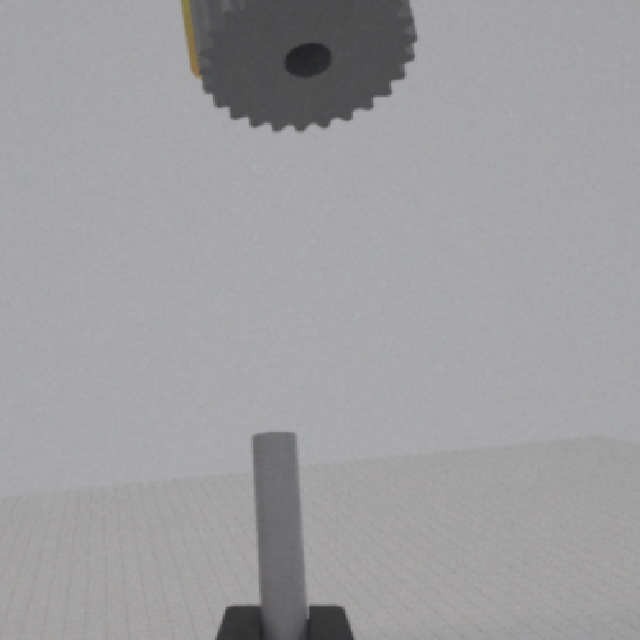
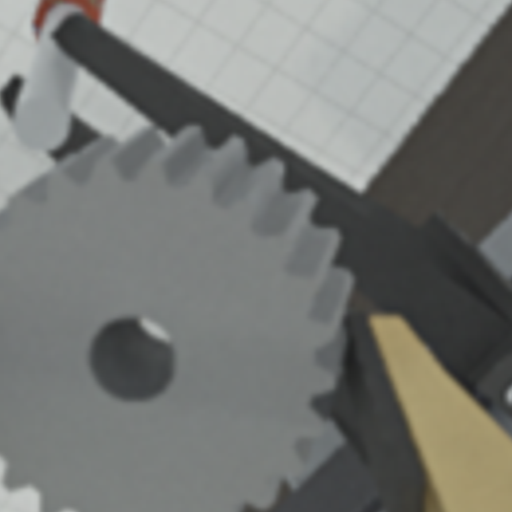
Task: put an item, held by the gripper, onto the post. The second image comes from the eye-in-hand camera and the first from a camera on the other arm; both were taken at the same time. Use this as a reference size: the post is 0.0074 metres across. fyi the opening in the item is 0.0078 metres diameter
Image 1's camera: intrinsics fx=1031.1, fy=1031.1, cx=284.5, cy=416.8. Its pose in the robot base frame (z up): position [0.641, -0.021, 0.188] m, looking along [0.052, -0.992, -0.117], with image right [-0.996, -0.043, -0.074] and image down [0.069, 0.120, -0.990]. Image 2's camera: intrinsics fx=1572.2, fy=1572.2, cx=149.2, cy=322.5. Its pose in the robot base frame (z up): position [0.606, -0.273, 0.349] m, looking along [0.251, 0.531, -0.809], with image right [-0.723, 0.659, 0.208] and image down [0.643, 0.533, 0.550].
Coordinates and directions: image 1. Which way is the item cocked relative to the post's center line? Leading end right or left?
right
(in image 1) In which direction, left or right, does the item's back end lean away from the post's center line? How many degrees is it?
4.8° left
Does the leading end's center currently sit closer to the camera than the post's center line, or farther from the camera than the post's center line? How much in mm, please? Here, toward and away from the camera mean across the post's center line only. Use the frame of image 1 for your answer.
14 mm closer
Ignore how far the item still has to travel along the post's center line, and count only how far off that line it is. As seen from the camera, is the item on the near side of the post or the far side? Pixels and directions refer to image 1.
near
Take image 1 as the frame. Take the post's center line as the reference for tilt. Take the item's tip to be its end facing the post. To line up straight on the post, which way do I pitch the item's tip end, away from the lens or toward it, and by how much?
Away from the lens, 12.0°
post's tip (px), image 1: [274, 435]
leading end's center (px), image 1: [308, 60]
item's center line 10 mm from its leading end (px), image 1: [299, 12]
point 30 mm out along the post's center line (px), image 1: [264, 259]
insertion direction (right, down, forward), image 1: [0.06, 0.98, -0.19]
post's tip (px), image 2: [40, 124]
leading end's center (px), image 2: [173, 303]
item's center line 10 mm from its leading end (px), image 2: [152, 331]
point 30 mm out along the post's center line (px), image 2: [23, 189]
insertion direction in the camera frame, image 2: [0.00, -0.36, 0.93]
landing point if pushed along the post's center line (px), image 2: [167, 148]
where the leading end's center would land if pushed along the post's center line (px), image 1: [332, 415]
